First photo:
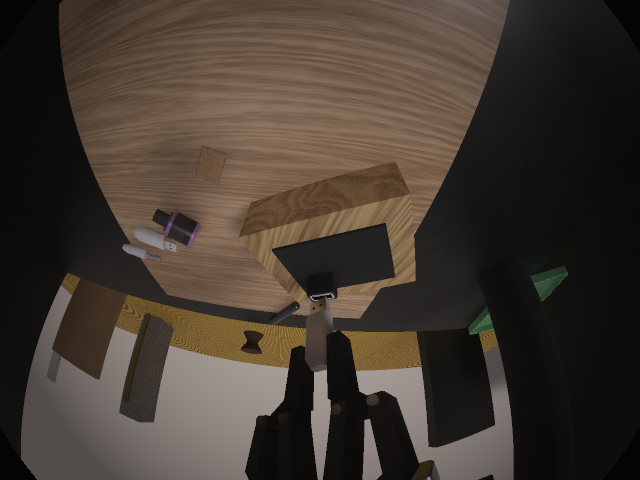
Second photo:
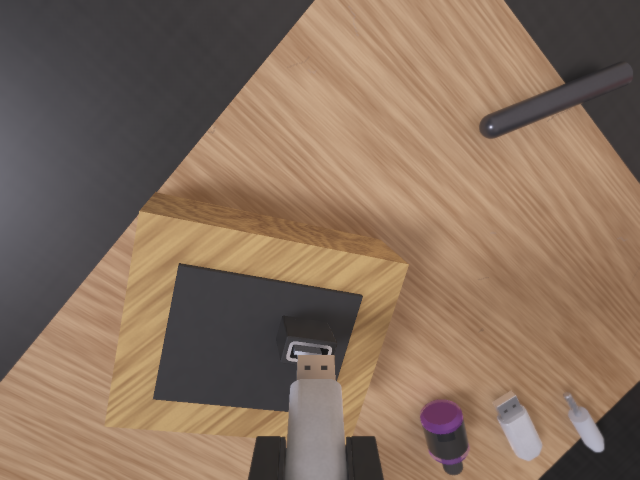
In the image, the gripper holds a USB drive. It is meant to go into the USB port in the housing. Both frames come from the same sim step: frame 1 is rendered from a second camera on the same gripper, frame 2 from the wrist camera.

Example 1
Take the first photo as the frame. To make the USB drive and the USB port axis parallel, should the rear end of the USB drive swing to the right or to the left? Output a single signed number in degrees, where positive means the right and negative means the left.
-1
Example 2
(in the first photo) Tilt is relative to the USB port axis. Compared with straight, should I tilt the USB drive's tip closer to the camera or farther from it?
Closer to the camera.
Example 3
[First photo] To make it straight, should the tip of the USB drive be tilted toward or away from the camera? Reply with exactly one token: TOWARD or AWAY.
TOWARD
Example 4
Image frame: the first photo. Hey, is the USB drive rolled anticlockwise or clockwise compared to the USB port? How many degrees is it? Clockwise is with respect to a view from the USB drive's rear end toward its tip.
16° anticlockwise
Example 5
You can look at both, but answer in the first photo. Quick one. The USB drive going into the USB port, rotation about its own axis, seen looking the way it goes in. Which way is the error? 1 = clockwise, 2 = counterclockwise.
2
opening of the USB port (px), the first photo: [322, 297]
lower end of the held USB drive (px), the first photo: [319, 302]
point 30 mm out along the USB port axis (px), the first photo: [321, 342]
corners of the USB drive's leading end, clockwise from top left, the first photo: [309, 303], [325, 296], [329, 300], [314, 307]
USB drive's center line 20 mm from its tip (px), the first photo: [319, 327]
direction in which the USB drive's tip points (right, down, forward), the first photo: [0.00, -0.51, 0.86]
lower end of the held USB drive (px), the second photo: [315, 359]
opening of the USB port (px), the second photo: [309, 353]
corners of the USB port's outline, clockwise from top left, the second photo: [293, 344], [329, 348], [325, 362], [289, 357]
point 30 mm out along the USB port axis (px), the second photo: [329, 413]
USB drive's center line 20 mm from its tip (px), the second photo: [315, 411]
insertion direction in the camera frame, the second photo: [-0.19, -0.29, 0.94]
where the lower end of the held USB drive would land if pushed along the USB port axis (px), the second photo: [314, 353]
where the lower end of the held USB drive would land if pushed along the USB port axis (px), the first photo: [319, 297]
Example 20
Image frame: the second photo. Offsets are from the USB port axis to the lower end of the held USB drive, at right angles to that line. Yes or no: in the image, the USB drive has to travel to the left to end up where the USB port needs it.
Yes
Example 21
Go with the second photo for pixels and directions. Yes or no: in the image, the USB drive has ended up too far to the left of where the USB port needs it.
No
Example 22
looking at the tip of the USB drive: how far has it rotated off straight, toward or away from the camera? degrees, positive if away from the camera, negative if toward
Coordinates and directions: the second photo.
-10°
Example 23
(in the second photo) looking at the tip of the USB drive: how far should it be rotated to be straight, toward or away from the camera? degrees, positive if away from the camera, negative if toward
+10°
